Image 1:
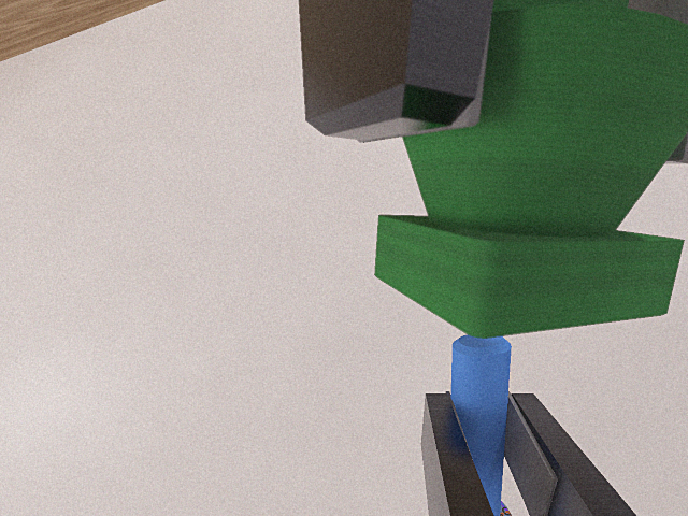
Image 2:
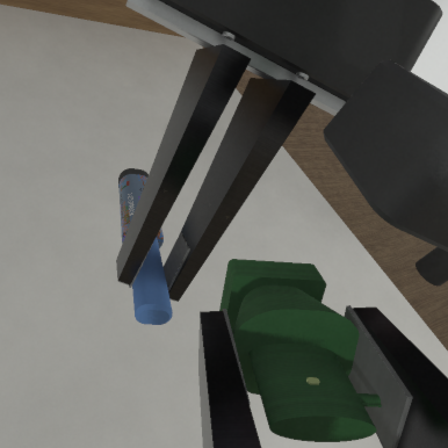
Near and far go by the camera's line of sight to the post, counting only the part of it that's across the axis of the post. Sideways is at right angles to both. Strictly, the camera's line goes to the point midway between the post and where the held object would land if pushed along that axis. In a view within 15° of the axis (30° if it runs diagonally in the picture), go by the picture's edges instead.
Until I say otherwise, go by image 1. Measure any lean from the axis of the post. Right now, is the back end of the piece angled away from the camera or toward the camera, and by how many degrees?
Away from the camera, 4 degrees
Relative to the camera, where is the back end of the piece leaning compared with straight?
Away from the camera
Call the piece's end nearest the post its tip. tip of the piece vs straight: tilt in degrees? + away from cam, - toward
-4°
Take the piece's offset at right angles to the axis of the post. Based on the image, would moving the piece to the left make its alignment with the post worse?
No
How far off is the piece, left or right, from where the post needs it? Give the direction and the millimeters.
3 mm right
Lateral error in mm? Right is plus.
3 mm
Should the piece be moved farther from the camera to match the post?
Yes
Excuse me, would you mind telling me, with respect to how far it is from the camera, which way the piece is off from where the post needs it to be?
Too near the camera
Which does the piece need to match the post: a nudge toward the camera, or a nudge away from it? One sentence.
It needs a nudge away from the camera.
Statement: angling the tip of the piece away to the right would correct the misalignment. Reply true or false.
true
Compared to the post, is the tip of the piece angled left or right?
Left.
